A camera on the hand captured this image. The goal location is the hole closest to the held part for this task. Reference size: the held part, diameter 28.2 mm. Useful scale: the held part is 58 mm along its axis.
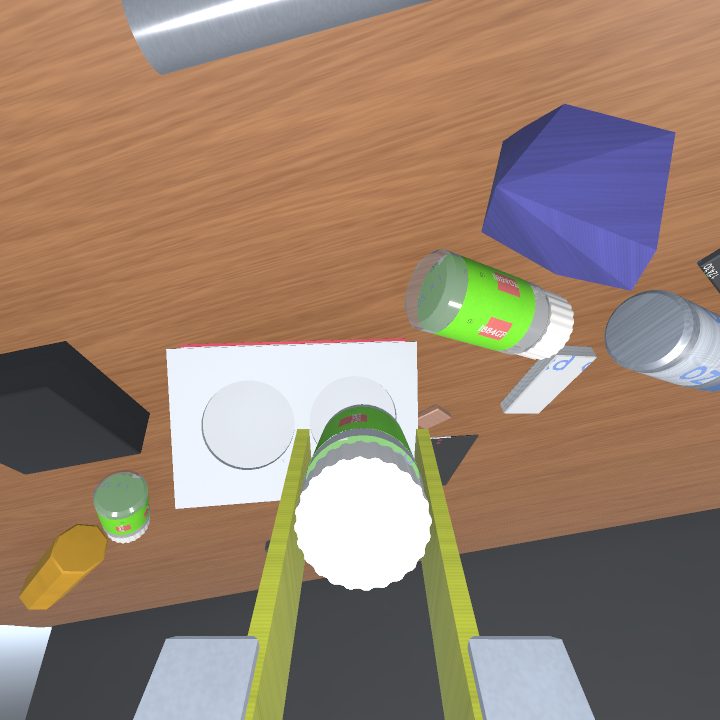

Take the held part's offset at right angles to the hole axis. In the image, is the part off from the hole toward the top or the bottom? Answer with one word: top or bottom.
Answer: bottom
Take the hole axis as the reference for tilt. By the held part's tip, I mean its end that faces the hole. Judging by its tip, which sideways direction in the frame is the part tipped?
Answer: Right
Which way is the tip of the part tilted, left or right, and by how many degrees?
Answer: Right, 8 degrees
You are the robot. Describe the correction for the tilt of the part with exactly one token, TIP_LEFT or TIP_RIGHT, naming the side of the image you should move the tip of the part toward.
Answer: TIP_LEFT
